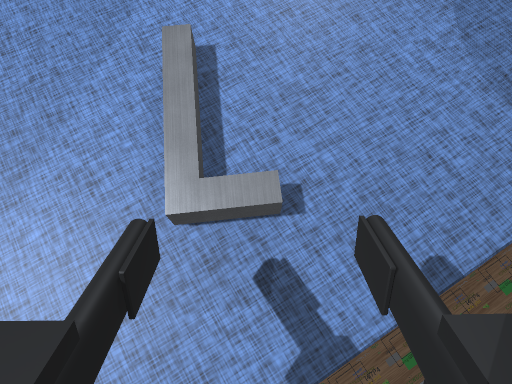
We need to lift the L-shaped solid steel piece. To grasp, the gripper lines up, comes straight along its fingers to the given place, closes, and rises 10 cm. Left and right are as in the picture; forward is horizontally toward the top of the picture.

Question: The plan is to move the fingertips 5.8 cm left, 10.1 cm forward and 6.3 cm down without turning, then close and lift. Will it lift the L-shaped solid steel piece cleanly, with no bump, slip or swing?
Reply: Yes.

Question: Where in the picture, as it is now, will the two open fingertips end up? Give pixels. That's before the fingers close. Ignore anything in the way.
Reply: (115, 120) and (237, 118)

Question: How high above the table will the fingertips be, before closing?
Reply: 1.6 cm

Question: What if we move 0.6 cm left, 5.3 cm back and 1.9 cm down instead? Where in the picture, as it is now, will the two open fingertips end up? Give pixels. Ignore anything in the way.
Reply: (143, 367) and (342, 364)

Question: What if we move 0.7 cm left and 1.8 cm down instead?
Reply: (154, 247) and (332, 244)

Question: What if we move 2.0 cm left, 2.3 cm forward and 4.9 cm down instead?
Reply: (151, 218) and (297, 216)

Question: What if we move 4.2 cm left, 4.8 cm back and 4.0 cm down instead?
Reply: (88, 349) and (262, 346)
